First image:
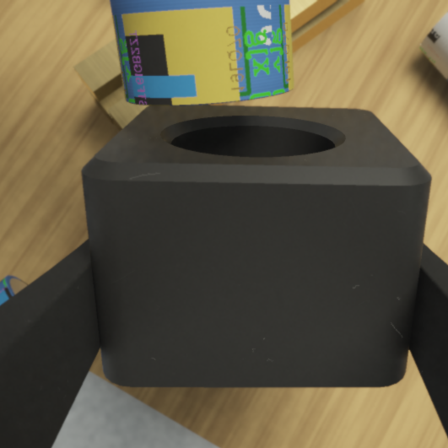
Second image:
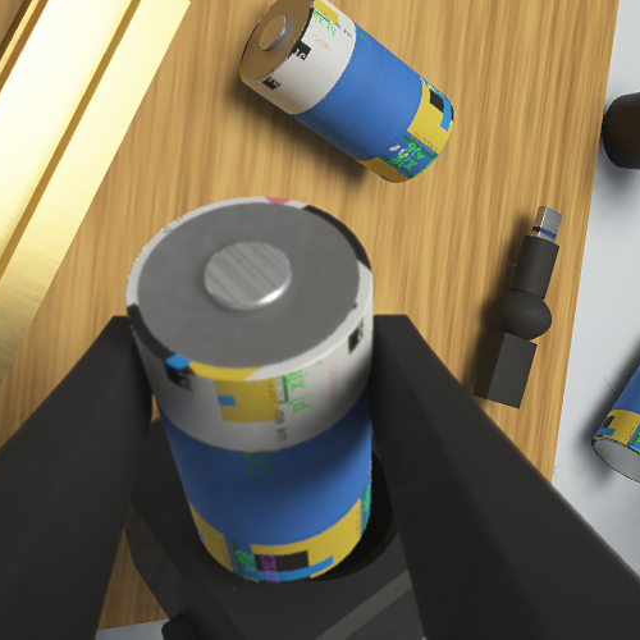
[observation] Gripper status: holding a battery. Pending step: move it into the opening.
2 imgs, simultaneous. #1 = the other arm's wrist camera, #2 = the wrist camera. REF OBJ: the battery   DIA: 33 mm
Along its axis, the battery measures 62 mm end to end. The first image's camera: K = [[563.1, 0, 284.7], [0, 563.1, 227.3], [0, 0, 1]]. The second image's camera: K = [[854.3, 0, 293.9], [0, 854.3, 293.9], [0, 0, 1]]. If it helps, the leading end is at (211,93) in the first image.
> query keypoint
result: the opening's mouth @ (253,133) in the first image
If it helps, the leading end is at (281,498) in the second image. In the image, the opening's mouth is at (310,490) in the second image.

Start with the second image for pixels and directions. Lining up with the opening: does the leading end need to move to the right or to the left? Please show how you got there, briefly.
Leading end at (281,498), opening at (310,490)
Gap along the axis ≈ 8.1 mm
Pushed straight in, it lands at (281,520)
Its miss has a component of 27.5 px to the left
Scale that way ≈ 5.1 px/mm
Offset = 27.5 / 5.1 = 5.4 mm
=> right
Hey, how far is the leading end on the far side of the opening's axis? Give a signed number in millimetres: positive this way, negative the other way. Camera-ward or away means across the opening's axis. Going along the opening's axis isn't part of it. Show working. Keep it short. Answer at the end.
The second image: leading end at (281,498), opening at (310,490)
The first image: leading end at (211,93), opening at (253,133)
Let g be the gap along the axis, d the offset away from the second image's camera, and s the offset to the right in the second image
s ≈ -5.4 mm
In the second image it looks -2.0 mm out along the axis: 0.5 g + 0.86 d + 0.03 s = -2.0
In the first image it looks 7.5 mm out along the axis: 0.98 g + 0.17 d - 0.14 s = 7.5
Solving: g = 8.1 mm, d = -6.8 mm
=> -6.8
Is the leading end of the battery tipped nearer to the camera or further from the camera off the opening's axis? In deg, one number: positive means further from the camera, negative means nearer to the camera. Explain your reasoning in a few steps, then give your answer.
If it were straight, the battery would be seen about 30° from end-on
It's seen about 28° from end-on
Its rear end leans 30 - 28 = 2° nearer to the camera, so its leading end points further from the camera
=> +2
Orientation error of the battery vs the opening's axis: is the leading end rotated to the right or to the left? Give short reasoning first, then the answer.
Leading end at (281,498)
50 mm back along its center line: (256,330)
If it were straight, that would be at (286,321)
The difference has a component of 30.1 px to the left
At about 6.98 px/mm, that's 30.1 / 6.98 = 4.3 mm
Its rear end leans asin(4.3 / 50) = 5° that way, so its leading end points to the right
=> right
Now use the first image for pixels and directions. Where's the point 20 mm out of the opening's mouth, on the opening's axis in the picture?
(255,30)
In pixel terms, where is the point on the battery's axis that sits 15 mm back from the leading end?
(202,12)
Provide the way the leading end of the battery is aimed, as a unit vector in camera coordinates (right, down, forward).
[0.06, 0.93, 0.35]
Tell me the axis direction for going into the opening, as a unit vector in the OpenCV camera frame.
[-0.03, 0.93, 0.38]
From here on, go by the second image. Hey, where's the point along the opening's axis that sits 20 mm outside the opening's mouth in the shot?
(314,433)
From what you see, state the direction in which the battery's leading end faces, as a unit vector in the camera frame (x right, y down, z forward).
[0.06, 0.66, 0.75]
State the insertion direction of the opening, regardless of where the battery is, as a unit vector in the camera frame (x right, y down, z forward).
[-0.03, 0.68, 0.73]
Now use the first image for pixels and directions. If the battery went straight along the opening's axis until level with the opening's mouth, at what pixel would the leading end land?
(211,134)
